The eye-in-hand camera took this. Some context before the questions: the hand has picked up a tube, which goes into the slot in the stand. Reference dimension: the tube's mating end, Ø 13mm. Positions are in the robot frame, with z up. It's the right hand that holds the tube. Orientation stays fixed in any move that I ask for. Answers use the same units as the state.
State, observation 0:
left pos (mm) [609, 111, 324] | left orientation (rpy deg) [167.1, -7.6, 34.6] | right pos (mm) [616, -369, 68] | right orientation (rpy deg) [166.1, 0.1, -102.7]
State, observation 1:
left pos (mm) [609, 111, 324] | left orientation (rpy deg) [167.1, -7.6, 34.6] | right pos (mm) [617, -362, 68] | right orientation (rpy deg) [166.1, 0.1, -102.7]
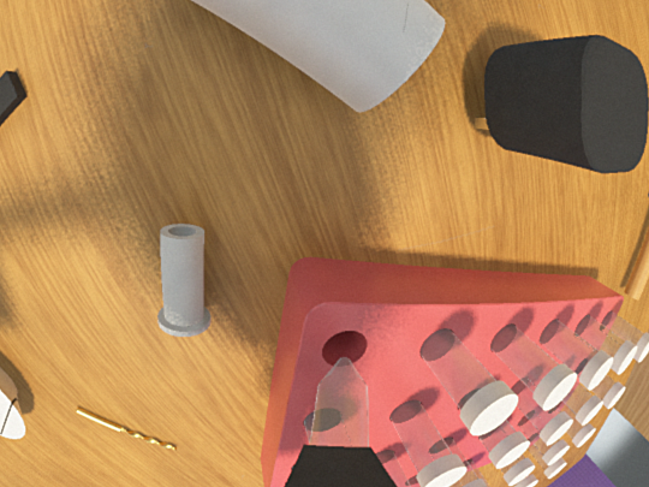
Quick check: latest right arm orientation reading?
[166.1, 0.1, -102.7]
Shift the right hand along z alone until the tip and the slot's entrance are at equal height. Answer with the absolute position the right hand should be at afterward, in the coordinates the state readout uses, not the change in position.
[617, -362, 66]
